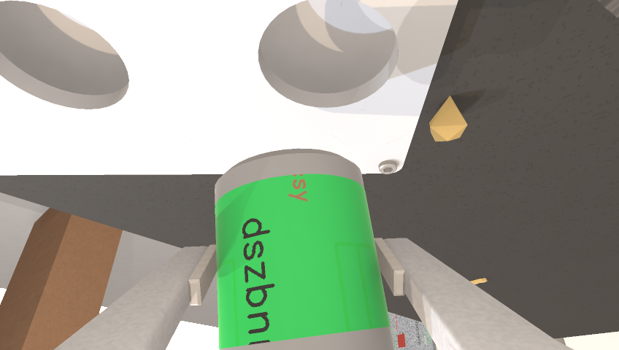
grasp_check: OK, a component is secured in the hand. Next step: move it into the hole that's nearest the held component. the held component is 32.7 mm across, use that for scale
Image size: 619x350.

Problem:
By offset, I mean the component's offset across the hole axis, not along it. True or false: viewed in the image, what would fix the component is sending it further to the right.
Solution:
True

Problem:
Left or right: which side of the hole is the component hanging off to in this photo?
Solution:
left

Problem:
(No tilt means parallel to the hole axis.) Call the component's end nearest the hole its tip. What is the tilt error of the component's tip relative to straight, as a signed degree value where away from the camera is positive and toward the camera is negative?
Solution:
-9°

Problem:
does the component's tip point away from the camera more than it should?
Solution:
no

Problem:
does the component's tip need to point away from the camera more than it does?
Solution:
yes

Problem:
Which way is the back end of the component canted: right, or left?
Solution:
It's canted right.

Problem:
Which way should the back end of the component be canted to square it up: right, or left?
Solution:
It should be canted left.

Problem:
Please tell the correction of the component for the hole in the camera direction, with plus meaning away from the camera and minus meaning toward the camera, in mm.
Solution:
-8 mm
